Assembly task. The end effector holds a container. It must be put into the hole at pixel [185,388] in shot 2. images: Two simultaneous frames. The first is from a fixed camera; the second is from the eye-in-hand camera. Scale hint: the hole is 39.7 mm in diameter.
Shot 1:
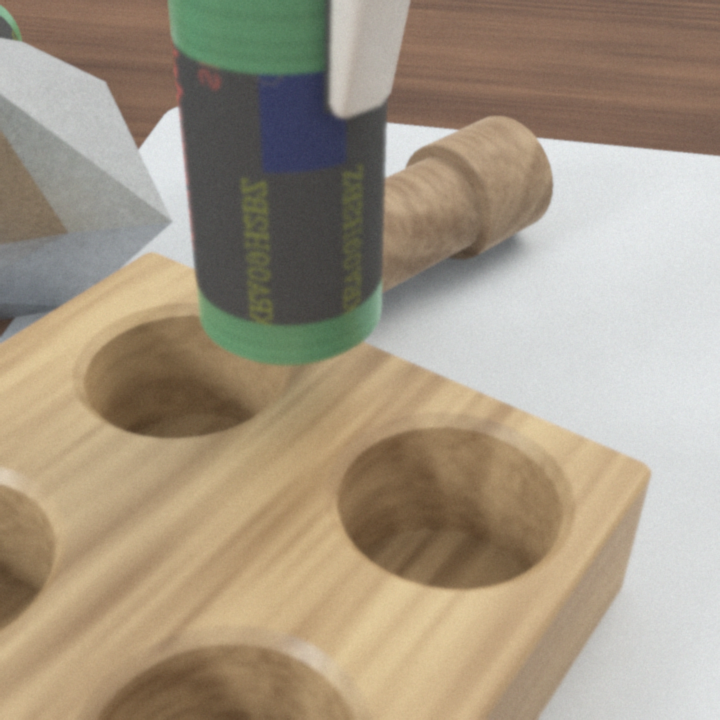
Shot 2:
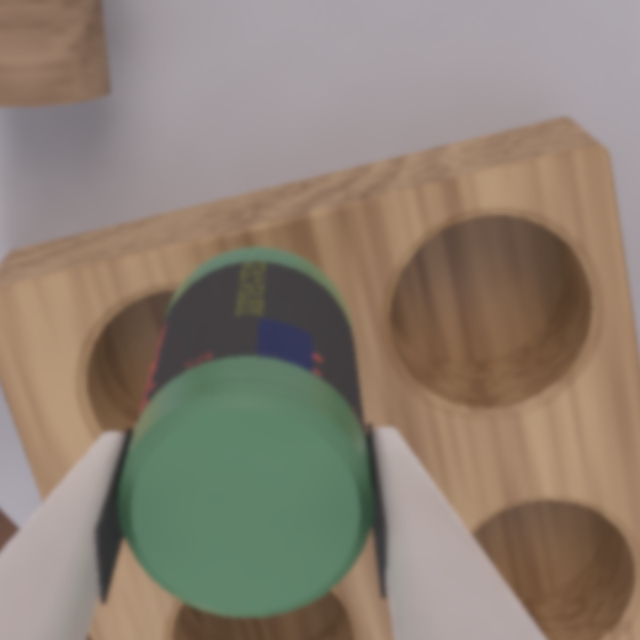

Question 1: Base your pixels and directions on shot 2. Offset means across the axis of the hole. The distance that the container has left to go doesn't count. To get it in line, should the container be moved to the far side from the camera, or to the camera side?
To the far side from the camera, 17.8 mm.
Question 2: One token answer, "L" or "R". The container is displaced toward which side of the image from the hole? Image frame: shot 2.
R
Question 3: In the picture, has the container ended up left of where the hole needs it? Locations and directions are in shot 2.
No
